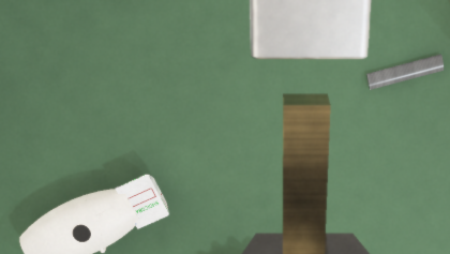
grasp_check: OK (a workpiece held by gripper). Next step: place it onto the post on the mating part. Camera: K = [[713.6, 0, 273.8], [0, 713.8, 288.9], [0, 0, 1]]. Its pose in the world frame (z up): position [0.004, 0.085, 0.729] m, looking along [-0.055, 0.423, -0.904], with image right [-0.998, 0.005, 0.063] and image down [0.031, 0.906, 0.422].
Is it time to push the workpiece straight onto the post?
Yes. It's lined up and straight, so guide it straight on.
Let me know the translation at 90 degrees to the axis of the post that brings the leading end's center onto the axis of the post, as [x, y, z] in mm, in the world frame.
[0.0, 0.0, 0.1]
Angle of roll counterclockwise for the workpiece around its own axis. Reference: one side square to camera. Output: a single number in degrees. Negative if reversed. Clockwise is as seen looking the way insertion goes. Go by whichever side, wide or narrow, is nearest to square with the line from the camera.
3
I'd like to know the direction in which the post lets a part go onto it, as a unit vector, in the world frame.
[0.00, 1.00, -0.08]
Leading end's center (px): (307, 47)
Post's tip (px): (306, 99)
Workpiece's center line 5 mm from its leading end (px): (307, 9)
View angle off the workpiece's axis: 79°
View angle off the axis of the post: 75°
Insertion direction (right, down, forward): [0.00, 0.87, 0.49]
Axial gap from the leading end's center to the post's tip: 7.1 mm
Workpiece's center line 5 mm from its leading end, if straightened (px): (307, 9)
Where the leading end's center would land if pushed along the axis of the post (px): (306, 99)
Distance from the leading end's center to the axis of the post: 0.1 mm
